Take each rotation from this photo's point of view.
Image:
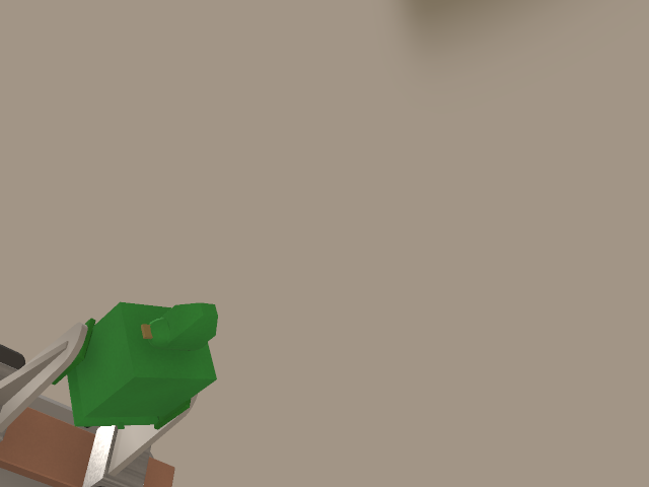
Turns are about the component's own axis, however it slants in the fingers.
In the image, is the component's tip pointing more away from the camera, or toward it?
toward
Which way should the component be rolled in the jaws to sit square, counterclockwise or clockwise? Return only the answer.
clockwise
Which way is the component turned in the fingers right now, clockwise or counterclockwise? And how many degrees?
counterclockwise, 24°
